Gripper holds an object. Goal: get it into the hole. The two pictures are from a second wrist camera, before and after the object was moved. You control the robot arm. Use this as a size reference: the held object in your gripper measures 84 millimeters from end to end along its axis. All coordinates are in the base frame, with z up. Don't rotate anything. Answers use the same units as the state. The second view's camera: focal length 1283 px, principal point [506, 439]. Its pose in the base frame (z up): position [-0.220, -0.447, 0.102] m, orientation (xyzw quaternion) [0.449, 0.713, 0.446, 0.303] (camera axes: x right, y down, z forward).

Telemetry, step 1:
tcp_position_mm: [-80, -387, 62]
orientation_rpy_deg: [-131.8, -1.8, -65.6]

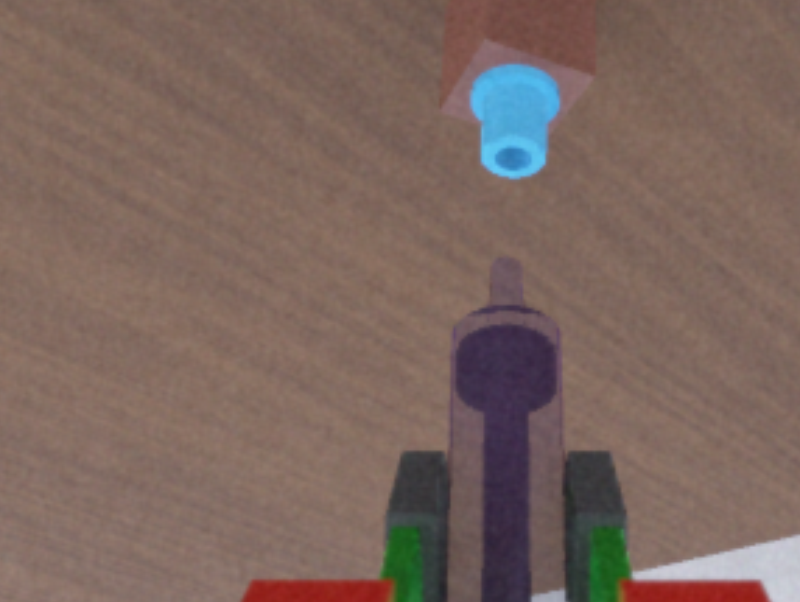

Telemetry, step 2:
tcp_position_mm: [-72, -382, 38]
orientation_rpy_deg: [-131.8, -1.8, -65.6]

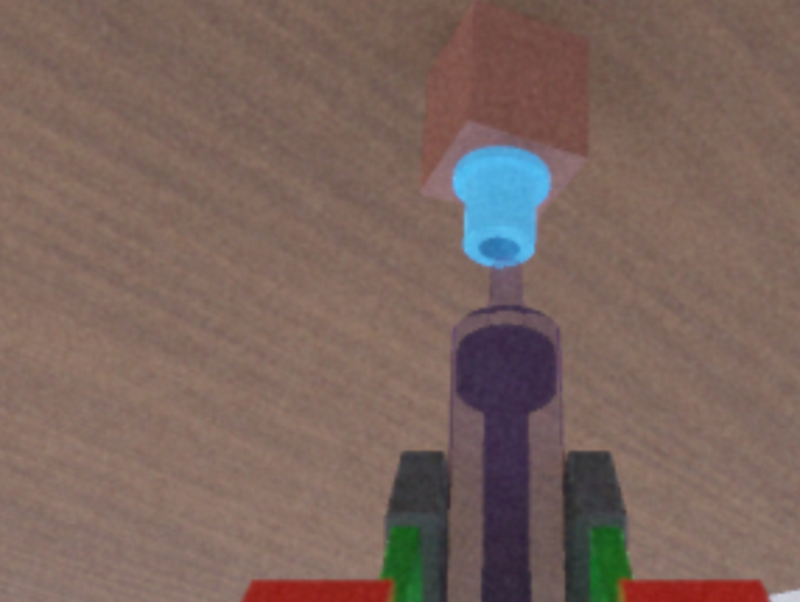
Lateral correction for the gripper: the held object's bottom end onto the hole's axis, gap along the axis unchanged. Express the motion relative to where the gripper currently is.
[0, -1, 0]

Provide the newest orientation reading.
[-131.8, -1.8, -65.6]

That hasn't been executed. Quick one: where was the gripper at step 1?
[-80, -387, 62]

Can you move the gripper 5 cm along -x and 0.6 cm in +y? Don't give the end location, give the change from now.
[-50, 6, 0]
